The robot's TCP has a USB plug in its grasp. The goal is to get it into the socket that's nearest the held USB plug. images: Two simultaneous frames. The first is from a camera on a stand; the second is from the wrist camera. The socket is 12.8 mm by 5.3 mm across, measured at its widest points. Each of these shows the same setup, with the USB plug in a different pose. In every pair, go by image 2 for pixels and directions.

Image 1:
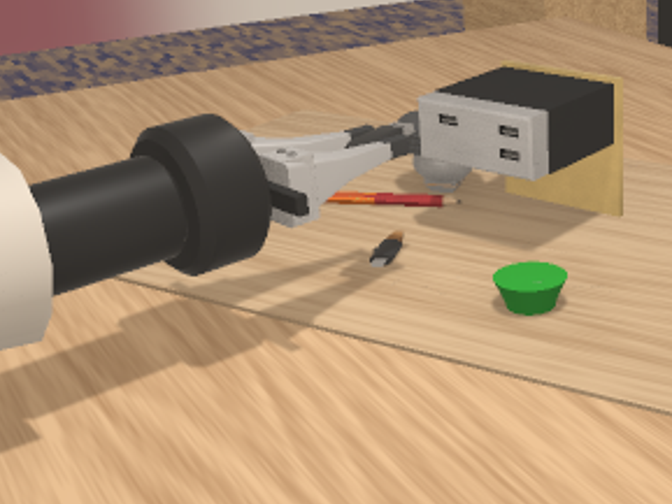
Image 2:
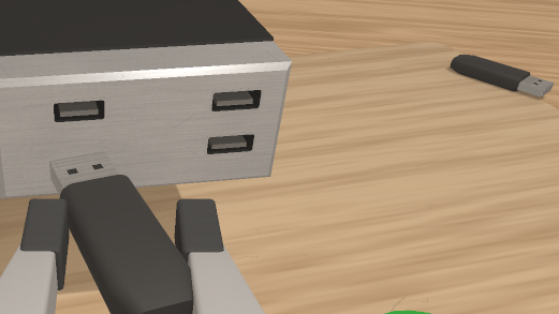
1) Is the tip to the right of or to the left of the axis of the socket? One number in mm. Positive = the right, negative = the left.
-3.1
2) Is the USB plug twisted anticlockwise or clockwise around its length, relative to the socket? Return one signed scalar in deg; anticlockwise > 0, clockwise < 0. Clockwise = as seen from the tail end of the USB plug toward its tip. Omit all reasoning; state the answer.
0.7
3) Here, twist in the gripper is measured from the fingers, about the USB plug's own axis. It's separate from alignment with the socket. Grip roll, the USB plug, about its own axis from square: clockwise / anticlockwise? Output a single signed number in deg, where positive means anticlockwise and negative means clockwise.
0.1
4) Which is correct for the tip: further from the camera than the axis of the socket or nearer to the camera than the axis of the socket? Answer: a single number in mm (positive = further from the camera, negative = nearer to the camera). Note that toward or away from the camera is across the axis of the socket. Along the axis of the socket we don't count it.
-4.1

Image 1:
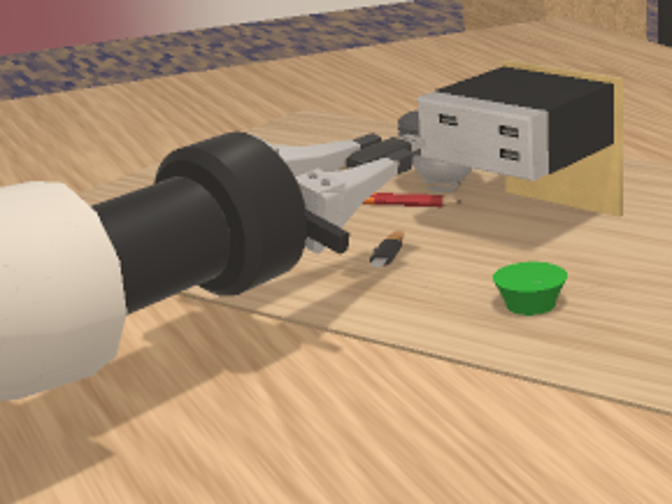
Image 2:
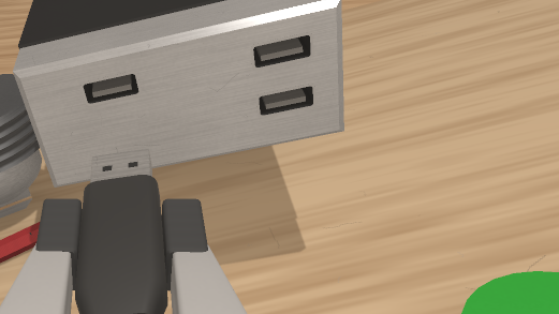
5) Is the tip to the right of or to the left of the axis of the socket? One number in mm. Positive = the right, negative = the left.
2.8
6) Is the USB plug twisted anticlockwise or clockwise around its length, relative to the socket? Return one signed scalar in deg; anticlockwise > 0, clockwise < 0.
-3.3
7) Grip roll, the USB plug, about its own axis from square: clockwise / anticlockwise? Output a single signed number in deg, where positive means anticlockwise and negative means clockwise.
9.9
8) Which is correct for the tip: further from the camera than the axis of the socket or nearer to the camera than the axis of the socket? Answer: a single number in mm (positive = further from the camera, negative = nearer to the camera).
2.9

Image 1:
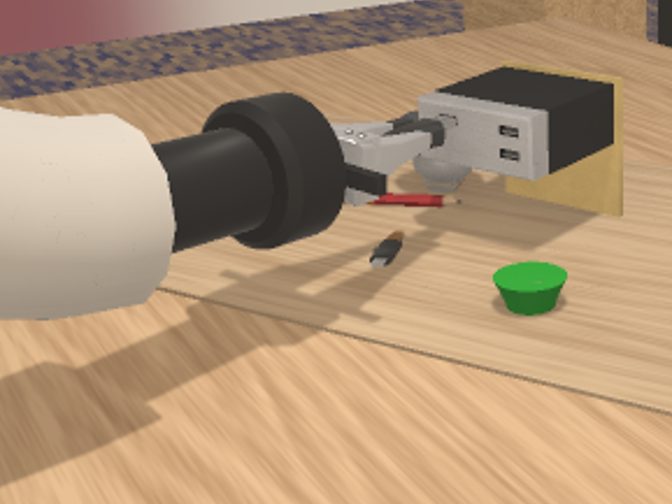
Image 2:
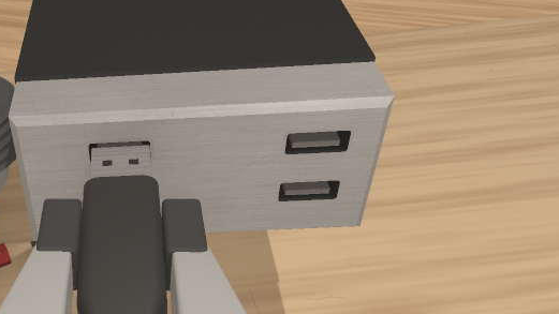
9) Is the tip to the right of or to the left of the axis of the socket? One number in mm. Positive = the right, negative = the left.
0.3
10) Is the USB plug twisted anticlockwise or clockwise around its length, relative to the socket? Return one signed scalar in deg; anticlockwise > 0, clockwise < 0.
0.0
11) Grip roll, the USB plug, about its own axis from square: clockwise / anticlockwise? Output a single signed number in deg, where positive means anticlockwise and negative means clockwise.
3.4
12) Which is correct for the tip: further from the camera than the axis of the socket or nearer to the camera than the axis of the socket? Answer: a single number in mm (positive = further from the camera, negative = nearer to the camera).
0.1

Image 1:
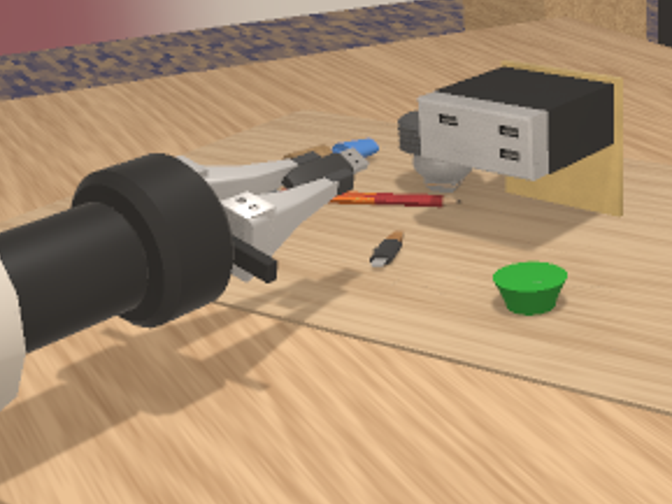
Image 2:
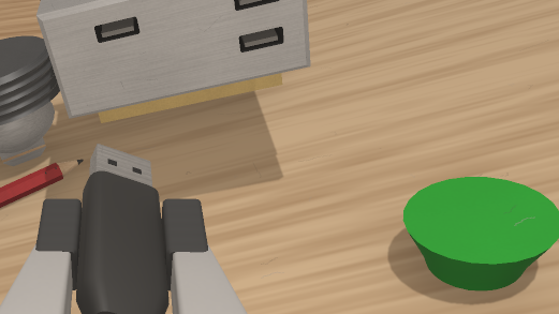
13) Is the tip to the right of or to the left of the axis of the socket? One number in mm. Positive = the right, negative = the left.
1.3
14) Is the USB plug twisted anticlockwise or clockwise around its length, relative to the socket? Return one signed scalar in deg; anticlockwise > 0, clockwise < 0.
-35.1
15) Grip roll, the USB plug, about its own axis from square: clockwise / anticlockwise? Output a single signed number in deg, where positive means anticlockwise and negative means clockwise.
-21.6
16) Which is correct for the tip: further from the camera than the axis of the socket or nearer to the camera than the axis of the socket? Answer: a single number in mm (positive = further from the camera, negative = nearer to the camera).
1.6

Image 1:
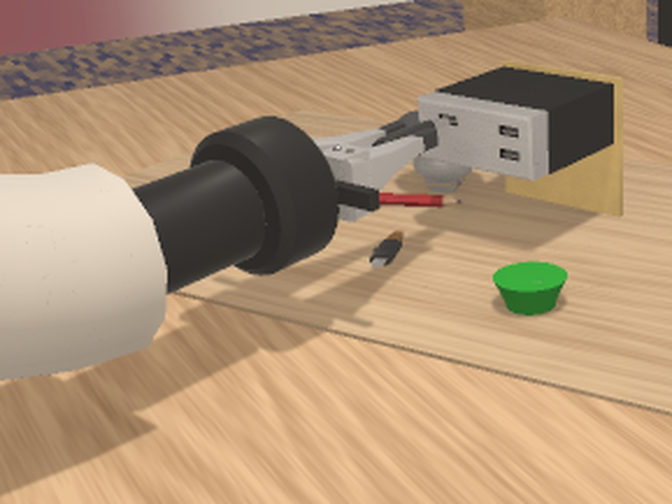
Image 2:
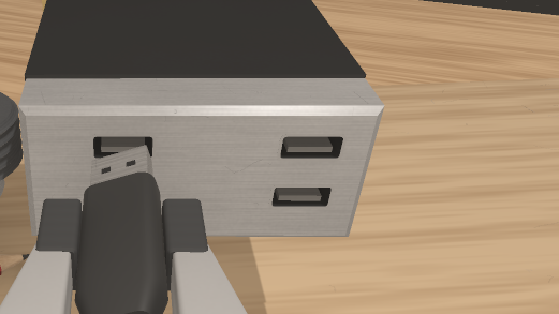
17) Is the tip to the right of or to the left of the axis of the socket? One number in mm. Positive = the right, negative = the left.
-0.2
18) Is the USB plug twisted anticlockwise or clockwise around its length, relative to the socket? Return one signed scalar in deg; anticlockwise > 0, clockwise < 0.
18.6
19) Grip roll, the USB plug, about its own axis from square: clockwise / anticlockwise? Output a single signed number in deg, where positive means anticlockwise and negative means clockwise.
18.6
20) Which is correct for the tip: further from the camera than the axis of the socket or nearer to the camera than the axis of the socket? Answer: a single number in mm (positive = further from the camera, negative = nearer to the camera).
-0.1

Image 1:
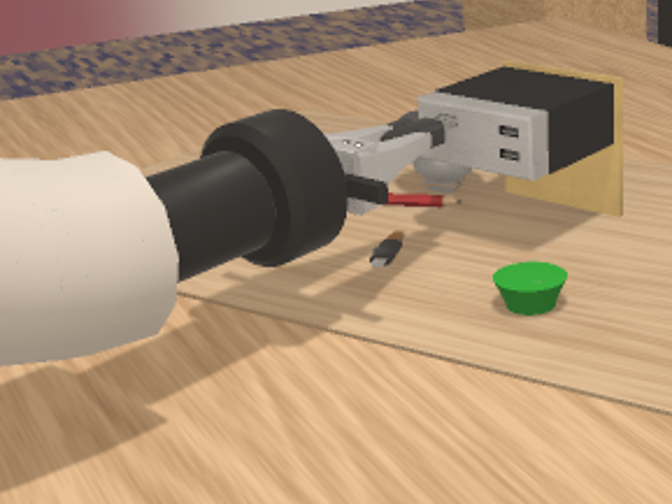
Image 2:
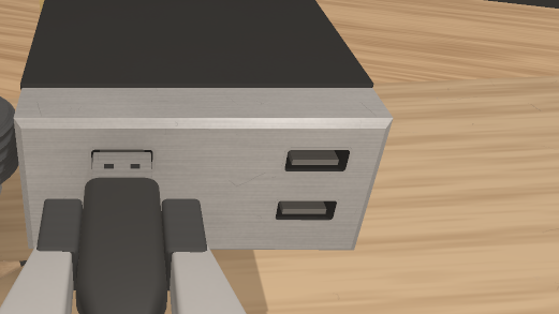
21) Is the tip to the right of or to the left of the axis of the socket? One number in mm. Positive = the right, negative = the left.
0.0
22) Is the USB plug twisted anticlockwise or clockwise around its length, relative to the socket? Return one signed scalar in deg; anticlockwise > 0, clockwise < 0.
0.0
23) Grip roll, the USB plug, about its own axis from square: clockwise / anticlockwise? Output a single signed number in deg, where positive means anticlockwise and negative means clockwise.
0.0
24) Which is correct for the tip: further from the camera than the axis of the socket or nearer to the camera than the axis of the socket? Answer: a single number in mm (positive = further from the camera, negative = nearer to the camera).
0.0
